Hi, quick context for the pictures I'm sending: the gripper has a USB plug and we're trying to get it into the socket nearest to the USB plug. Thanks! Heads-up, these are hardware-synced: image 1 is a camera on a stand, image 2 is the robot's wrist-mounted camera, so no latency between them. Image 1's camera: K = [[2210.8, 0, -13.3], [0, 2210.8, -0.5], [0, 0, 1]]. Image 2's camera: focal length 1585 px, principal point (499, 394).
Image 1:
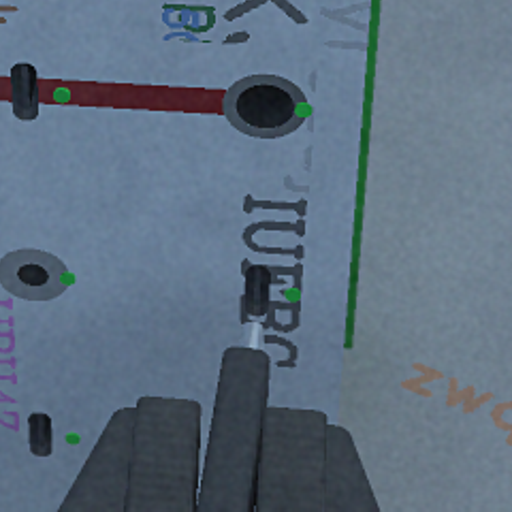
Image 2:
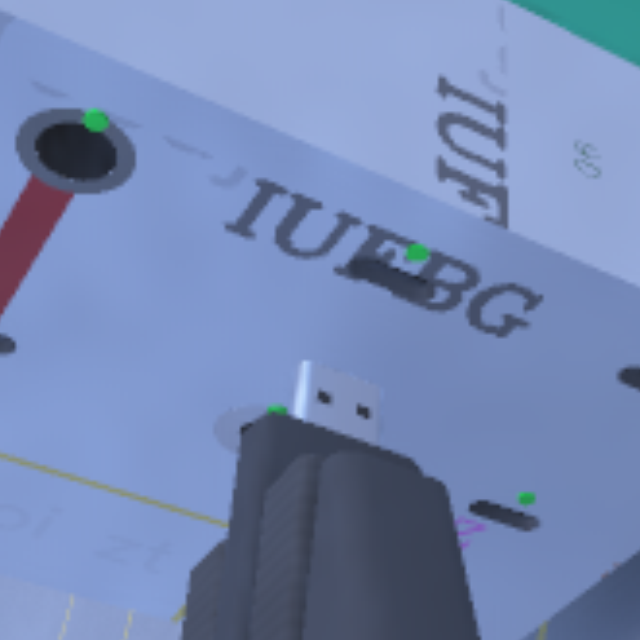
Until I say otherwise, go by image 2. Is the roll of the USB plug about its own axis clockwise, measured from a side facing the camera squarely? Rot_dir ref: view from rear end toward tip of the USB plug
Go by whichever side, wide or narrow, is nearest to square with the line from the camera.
Yes
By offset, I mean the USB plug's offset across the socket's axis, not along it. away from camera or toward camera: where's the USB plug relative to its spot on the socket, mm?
toward camera, 2.1 mm
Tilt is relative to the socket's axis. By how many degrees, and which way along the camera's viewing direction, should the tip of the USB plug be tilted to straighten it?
3° away from the camera
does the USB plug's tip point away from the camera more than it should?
no
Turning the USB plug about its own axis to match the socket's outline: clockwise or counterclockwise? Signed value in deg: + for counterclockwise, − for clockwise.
0
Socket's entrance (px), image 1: (257, 291)
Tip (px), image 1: (252, 345)
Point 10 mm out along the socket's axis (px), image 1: (253, 351)
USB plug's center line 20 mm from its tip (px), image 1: (231, 478)
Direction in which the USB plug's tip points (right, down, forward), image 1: [0.21, -0.61, 0.76]
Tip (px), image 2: (340, 378)
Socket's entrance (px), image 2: (393, 279)
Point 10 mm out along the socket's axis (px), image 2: (389, 365)
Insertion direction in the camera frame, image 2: [-0.01, -0.79, 0.61]
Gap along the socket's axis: 13.3 mm
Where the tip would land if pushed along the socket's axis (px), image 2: (347, 260)
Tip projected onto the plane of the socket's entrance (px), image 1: (258, 263)
